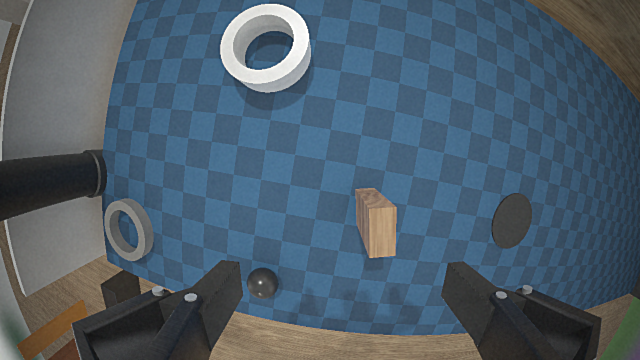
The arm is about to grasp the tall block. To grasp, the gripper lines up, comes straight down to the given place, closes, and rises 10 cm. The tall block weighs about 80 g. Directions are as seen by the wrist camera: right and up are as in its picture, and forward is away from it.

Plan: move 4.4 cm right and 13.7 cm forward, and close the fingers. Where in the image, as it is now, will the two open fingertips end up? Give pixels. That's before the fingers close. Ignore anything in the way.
(325, 228) and (421, 228)

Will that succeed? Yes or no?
Yes

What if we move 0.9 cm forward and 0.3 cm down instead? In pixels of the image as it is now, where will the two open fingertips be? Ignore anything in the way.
(247, 279) and (435, 279)

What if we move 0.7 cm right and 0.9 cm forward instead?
(259, 274) and (448, 273)
